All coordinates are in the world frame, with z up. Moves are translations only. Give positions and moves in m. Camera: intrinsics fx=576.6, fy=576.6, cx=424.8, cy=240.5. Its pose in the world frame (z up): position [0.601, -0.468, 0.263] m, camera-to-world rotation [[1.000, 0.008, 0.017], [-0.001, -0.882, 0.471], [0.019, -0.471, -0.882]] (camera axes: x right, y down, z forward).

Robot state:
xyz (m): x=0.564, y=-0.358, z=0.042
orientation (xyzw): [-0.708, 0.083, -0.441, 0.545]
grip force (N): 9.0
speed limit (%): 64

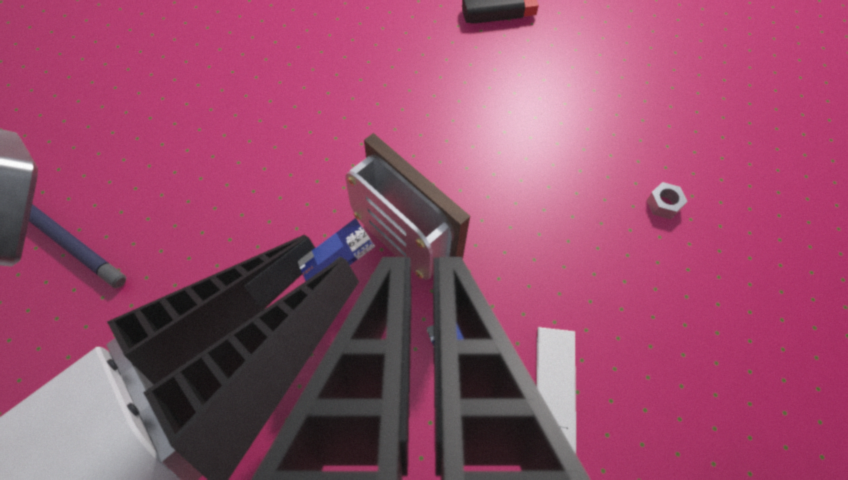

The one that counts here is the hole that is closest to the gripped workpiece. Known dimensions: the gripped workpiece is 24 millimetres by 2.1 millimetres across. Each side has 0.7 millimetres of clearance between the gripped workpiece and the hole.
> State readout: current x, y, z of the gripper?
x=0.564, y=-0.358, z=0.042

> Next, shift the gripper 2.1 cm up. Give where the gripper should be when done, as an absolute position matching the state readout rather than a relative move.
x=0.564, y=-0.358, z=0.063
